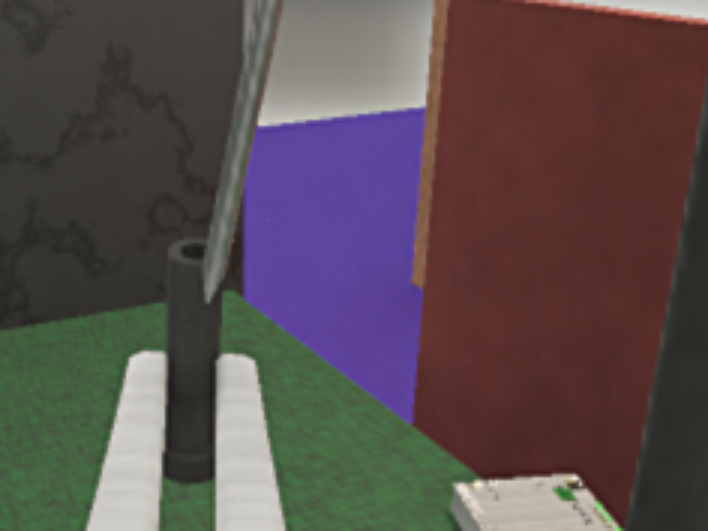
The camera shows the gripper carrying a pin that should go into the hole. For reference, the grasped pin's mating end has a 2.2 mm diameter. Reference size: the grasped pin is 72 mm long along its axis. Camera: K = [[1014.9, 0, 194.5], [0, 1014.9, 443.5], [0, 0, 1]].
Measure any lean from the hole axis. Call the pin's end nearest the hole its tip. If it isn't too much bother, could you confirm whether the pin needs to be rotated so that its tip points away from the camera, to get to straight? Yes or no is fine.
No

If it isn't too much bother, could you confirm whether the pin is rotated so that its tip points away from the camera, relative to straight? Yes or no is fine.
Yes

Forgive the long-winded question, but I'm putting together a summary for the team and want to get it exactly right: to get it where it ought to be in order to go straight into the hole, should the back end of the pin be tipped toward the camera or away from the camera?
Away

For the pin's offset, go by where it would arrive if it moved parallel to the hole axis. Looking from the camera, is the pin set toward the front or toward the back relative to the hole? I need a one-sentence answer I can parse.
It is set toward the front.

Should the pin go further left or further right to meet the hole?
left

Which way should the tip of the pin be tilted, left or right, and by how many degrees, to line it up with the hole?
Right, 7.7 degrees
